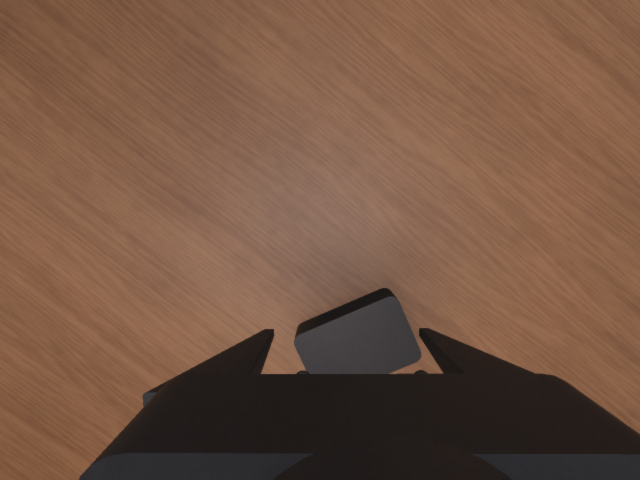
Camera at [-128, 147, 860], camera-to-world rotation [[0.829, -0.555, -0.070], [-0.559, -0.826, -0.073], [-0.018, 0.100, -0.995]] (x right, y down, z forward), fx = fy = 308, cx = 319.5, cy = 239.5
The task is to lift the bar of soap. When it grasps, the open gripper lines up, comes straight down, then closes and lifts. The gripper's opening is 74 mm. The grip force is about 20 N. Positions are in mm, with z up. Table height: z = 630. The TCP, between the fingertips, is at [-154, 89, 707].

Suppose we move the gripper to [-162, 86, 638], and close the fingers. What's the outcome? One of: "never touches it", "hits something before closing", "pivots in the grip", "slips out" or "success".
hits something before closing

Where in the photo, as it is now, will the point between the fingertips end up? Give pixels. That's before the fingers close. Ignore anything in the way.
[333, 303]

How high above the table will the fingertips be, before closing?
8 mm

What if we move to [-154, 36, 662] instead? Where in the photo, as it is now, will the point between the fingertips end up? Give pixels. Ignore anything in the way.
[384, 367]

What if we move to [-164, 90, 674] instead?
[328, 317]
